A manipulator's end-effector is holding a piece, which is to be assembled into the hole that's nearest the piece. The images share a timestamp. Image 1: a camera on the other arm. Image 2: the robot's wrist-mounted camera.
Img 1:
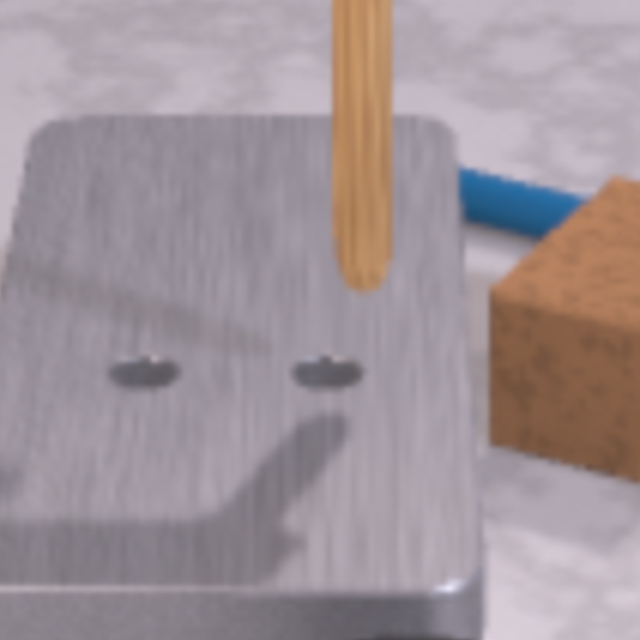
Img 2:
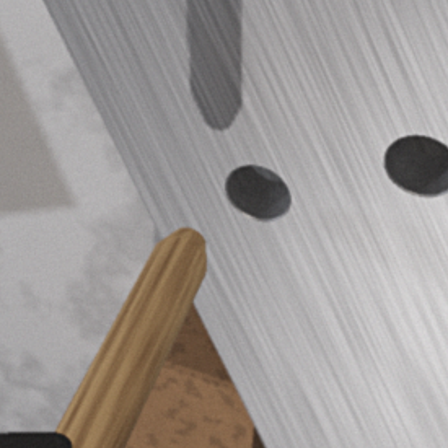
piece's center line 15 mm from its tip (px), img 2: [140, 339]
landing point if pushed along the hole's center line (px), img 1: [364, 381]
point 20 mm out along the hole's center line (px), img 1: [325, 190]
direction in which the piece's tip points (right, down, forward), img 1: [0.05, 0.91, 0.40]
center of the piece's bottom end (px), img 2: [189, 241]
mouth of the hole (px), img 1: [326, 372]
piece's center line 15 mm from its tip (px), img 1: [362, 142]
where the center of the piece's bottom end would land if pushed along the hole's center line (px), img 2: [220, 183]

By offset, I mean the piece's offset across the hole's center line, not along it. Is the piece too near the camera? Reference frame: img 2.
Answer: No

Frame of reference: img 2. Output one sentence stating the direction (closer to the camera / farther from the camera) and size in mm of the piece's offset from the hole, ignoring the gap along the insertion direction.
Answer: The piece is 1.2 mm farther from the camera.

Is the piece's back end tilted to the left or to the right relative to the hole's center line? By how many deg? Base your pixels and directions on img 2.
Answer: 1° right
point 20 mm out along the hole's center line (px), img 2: [201, 311]
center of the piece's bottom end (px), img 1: [363, 284]
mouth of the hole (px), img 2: [257, 193]

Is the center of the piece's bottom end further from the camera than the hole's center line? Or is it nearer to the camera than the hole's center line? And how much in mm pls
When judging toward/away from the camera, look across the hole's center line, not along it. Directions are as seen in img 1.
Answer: 2.0 mm nearer

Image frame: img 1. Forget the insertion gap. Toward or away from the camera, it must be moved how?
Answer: Away from the camera
